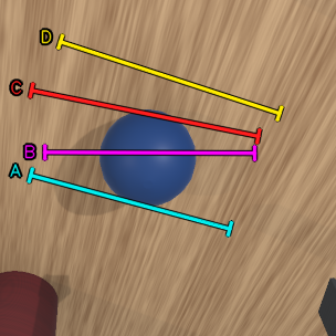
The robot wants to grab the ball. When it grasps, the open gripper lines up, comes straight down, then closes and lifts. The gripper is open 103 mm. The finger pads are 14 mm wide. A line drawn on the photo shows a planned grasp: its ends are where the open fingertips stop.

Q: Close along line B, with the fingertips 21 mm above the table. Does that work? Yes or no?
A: Yes
